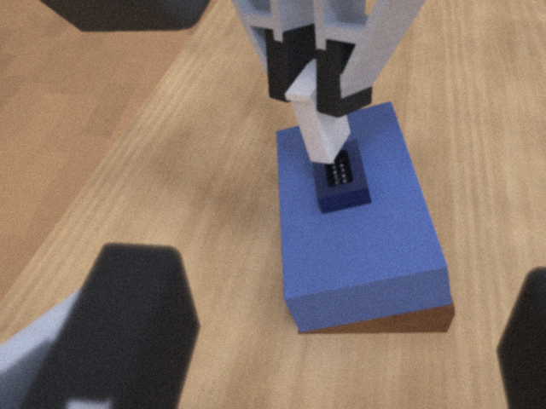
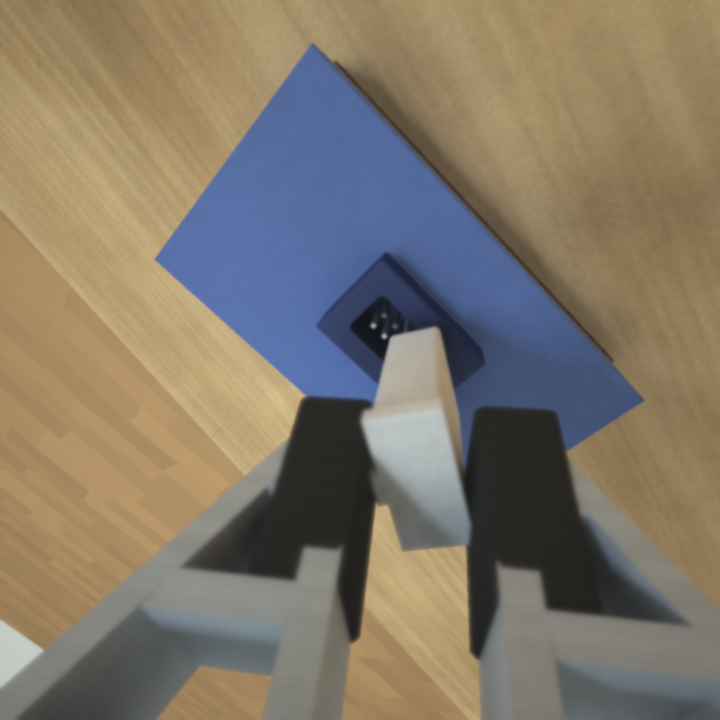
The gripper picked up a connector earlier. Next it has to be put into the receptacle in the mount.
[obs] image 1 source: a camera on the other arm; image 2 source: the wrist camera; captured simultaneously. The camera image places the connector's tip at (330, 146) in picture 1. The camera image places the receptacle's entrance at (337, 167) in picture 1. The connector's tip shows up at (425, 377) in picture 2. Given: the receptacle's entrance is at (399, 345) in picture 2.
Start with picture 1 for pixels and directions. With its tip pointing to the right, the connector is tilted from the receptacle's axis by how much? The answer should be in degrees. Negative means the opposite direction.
0
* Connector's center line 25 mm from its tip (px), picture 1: (311, 79)
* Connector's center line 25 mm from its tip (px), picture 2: (420, 478)
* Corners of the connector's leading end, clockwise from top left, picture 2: (389, 336), (438, 325), (459, 416), (413, 424)
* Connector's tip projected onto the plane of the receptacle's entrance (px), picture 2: (425, 365)

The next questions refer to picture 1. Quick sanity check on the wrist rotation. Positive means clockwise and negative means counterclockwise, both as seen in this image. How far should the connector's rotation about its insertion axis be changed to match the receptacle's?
-31°

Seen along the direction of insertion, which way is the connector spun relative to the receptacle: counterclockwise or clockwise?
It's spun clockwise.
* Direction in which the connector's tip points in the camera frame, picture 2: [0.15, -0.39, 0.91]

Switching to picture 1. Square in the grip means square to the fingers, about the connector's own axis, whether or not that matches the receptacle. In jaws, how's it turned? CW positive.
-15°

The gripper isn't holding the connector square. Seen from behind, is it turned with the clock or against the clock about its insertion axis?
It's turned against the clock.
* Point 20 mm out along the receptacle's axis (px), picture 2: (388, 404)

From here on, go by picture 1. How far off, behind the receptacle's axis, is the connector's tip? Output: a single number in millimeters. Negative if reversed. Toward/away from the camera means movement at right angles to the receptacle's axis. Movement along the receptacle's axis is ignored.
5.4

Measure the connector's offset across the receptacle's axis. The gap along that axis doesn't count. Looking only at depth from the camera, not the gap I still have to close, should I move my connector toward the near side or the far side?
Toward the near side.
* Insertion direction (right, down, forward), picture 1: [0.29, 0.68, 0.67]
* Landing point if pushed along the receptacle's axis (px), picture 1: (333, 157)

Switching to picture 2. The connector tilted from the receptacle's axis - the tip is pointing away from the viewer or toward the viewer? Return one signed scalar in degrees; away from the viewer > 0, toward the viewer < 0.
0
